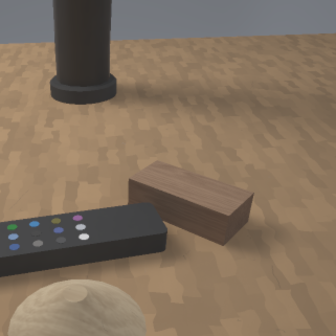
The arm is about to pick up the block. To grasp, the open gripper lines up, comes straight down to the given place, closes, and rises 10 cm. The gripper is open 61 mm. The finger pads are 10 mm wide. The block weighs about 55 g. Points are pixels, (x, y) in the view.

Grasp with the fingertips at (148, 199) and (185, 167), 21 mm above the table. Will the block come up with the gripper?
Yes.
